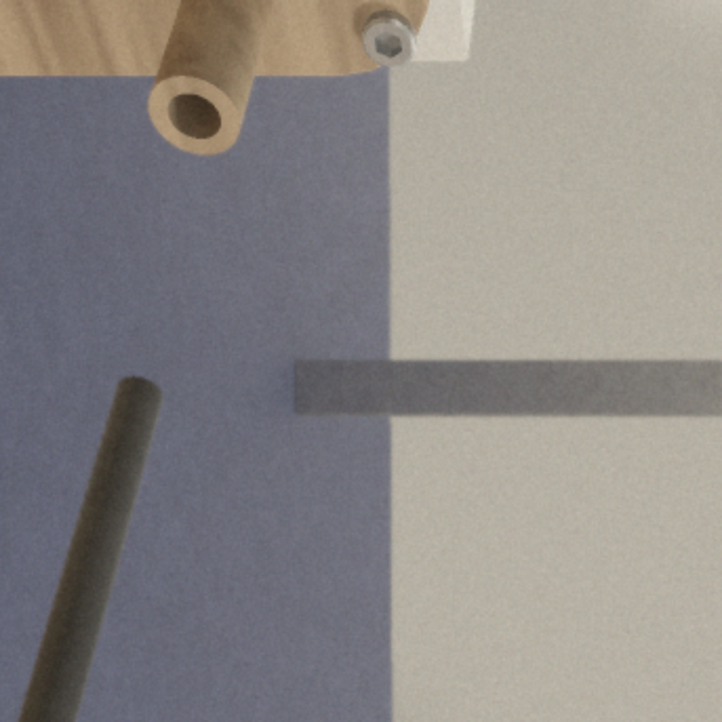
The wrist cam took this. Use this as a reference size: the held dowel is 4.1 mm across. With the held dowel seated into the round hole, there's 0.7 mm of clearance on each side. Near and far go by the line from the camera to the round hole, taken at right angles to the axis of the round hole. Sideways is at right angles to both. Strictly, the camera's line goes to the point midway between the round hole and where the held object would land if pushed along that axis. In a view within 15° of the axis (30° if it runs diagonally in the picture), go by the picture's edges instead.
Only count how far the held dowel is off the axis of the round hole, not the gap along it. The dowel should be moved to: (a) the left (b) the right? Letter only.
a
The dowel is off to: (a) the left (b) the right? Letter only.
b
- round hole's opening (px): [194, 116]
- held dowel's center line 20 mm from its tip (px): [91, 565]
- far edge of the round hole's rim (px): [188, 136]
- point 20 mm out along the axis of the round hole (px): [157, 241]
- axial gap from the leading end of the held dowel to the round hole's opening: 40 mm
